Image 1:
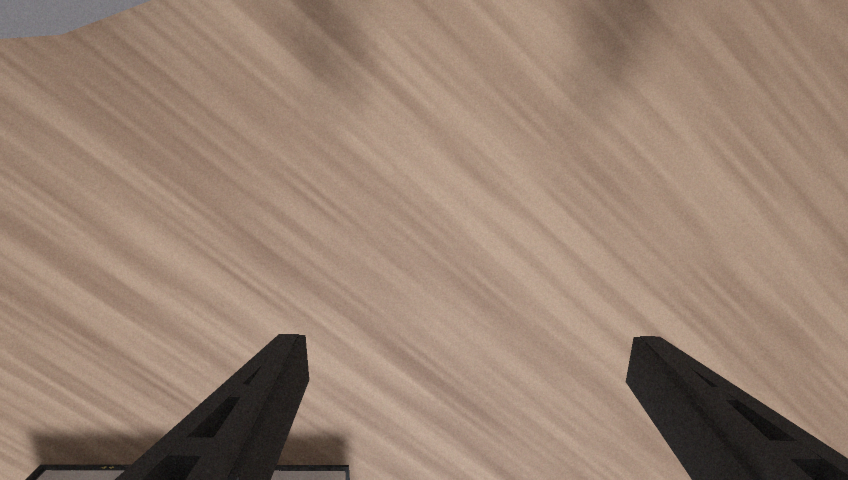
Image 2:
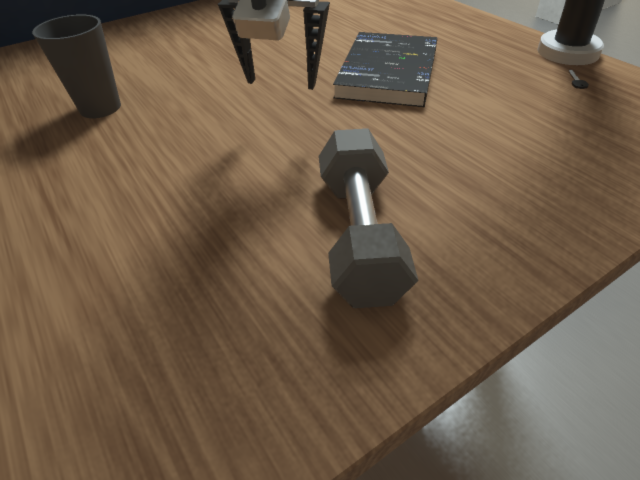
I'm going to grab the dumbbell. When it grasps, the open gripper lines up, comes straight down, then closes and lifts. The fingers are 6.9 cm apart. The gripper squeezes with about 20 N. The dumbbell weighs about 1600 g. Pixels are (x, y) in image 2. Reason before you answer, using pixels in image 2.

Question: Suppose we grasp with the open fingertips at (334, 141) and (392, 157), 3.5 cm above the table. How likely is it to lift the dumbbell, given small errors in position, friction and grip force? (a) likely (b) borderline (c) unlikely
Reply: Way in: clear.
The fingers overlap it by 2.5 cm from their tips.
They meet a corner or a slope.
That's too steep for friction to hold.
Answer: c
